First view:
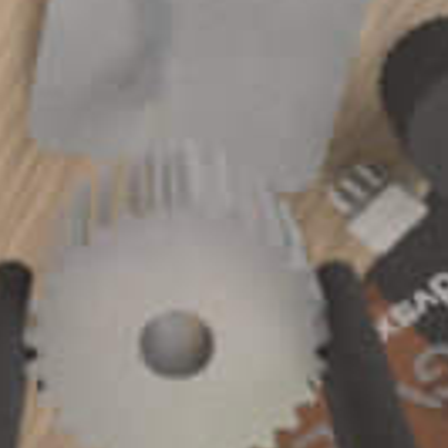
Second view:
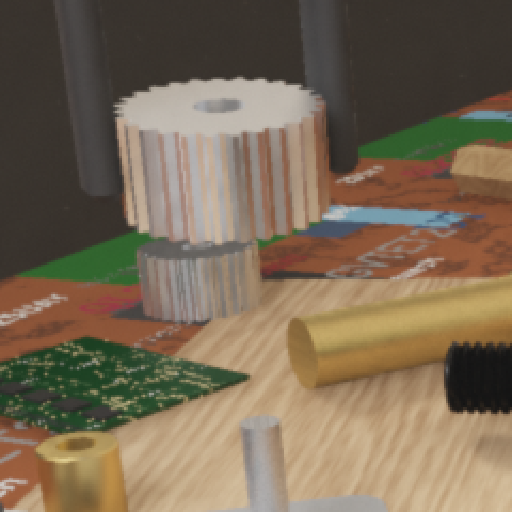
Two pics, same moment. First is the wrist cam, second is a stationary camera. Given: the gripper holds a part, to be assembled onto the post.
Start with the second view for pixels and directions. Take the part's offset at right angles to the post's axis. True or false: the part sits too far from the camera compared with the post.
True

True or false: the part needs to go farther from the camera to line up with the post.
False

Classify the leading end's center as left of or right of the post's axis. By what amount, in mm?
left, 2 mm

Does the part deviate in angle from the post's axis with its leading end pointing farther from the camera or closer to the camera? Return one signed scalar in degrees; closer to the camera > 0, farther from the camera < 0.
-7

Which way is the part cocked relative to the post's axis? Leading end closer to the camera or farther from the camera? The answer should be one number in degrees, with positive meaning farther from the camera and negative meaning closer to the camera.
7

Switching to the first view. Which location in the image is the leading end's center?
[171, 265]

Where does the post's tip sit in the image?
[159, 119]

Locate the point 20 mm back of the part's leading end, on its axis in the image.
[176, 339]

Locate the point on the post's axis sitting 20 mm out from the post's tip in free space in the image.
[160, 170]

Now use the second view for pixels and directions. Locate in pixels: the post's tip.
[259, 422]

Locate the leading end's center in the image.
[228, 209]

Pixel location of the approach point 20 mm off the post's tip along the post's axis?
[250, 331]

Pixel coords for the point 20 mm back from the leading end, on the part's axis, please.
[220, 111]

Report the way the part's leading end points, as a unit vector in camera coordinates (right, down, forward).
[0.00, 0.87, 0.49]

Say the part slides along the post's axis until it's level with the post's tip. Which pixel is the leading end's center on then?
[251, 420]

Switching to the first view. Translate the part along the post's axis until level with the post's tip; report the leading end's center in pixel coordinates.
[165, 128]

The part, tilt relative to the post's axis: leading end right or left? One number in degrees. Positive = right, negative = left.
-1
